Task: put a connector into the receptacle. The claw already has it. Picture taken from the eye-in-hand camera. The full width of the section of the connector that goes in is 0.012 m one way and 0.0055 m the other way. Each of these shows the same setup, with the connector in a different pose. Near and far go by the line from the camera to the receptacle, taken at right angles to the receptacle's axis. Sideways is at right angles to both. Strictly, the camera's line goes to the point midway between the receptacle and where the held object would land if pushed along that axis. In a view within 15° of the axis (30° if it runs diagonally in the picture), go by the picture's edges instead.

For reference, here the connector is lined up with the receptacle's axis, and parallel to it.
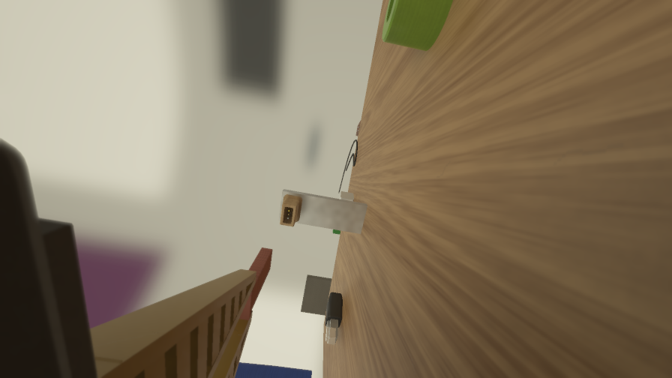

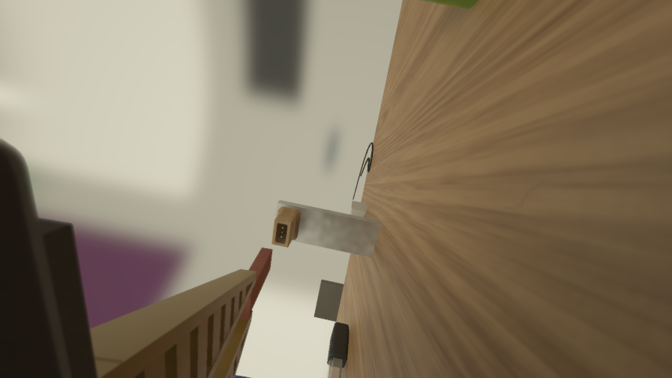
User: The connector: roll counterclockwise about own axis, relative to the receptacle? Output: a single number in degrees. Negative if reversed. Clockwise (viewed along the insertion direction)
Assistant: 0

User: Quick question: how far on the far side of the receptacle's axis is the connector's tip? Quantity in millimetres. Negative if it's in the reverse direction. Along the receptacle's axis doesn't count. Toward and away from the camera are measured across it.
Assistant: 2.5

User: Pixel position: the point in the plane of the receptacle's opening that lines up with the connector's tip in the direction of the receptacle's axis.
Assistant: (280, 237)

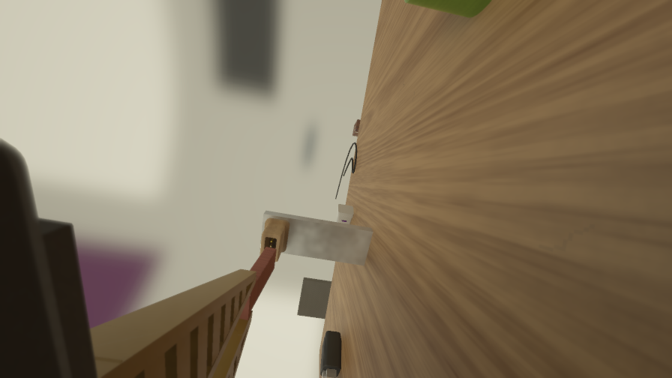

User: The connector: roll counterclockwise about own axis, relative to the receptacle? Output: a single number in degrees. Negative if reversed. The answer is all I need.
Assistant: 0

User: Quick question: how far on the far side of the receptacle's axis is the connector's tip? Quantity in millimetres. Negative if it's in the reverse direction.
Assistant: -3.1

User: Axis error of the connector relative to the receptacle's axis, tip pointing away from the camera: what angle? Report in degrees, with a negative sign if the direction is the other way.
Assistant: -3

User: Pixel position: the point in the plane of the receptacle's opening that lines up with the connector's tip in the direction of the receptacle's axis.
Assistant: (276, 245)

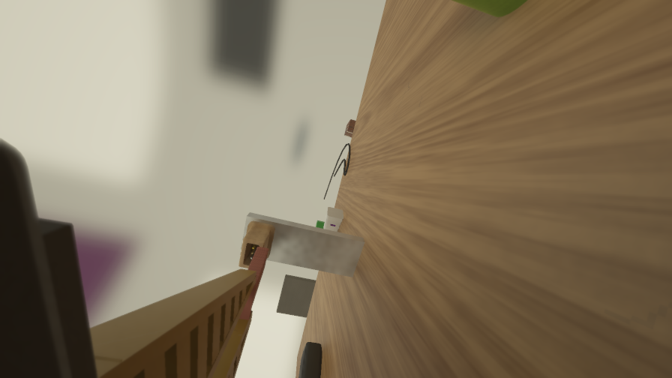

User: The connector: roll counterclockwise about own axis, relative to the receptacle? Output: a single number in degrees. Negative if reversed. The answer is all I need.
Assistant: 0

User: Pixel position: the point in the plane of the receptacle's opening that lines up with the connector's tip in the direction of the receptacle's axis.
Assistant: (261, 257)

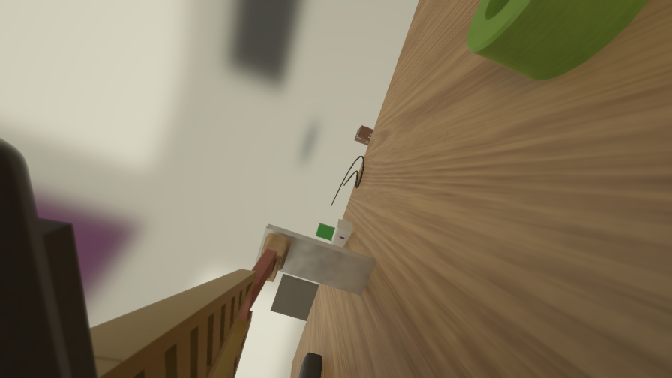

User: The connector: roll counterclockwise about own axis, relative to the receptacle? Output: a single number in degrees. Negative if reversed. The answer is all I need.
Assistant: 2

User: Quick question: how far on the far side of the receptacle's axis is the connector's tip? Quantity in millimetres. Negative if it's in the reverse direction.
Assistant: -6.2

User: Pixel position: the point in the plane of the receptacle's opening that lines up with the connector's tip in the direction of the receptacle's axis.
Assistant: (270, 256)

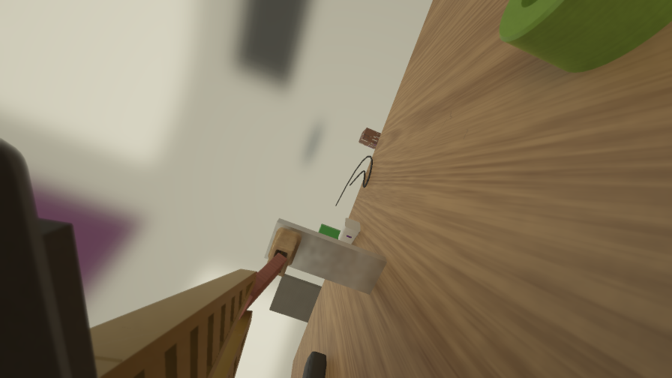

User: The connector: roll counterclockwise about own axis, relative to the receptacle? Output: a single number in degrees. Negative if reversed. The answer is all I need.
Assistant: -9

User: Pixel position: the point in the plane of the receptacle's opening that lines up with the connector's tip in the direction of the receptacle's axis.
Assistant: (279, 261)

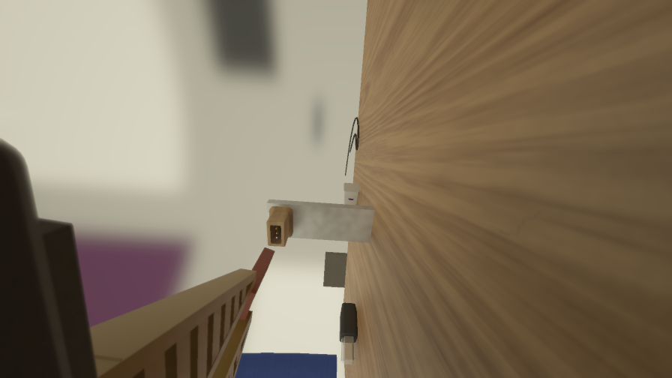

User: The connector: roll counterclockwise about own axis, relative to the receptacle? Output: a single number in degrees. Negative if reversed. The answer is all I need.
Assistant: -20

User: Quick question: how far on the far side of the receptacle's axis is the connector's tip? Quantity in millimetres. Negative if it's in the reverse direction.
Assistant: 0.1

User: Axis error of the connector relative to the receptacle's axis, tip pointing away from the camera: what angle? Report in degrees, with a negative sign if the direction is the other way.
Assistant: 6

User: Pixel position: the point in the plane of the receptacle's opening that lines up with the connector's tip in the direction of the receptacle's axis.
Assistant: (276, 235)

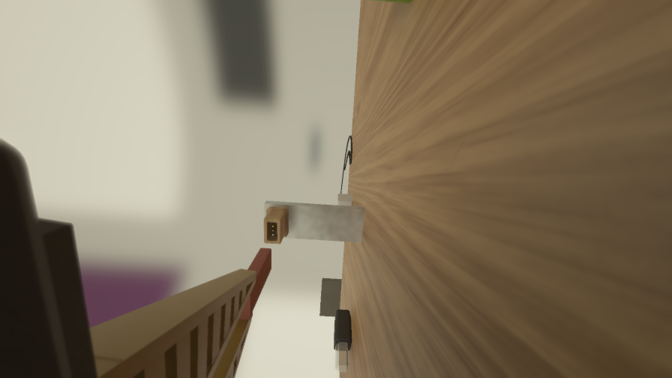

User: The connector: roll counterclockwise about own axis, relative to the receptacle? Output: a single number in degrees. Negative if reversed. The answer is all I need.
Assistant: 0

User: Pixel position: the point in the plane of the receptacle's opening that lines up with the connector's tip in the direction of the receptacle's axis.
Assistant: (279, 232)
